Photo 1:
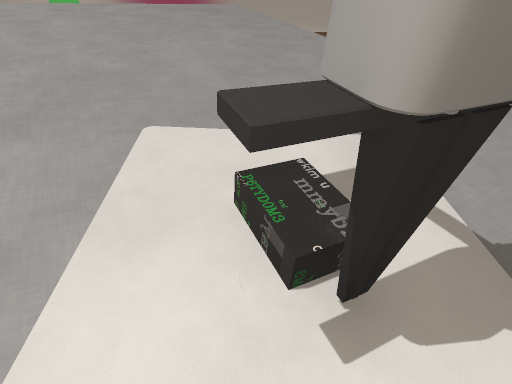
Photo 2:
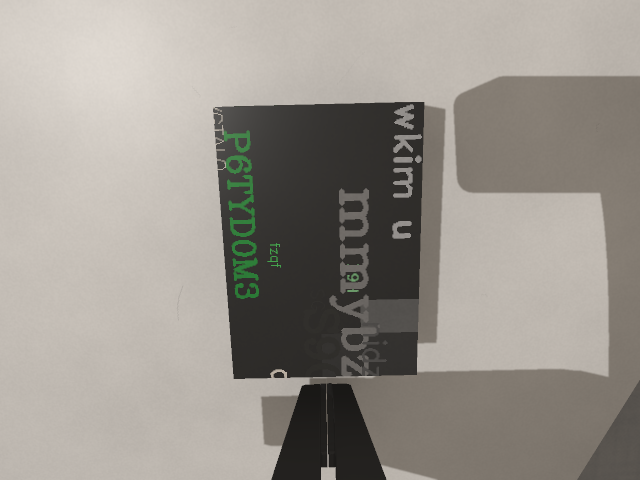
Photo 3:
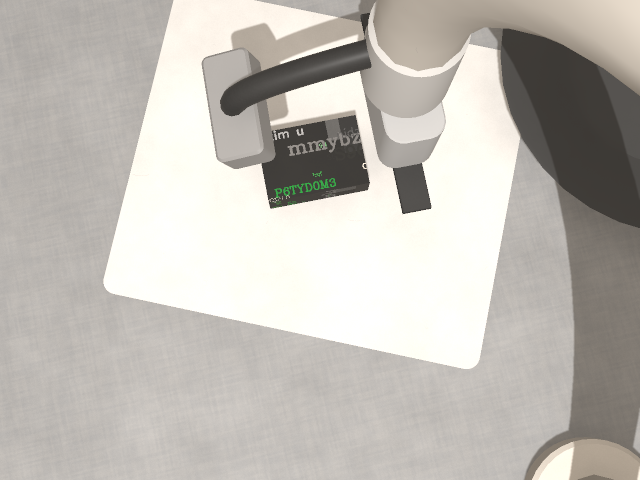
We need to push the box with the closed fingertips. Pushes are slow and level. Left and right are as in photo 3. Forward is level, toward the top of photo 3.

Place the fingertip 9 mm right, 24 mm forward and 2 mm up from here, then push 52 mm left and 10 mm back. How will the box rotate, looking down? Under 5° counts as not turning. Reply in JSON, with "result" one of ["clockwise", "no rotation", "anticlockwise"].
{"result": "anticlockwise"}
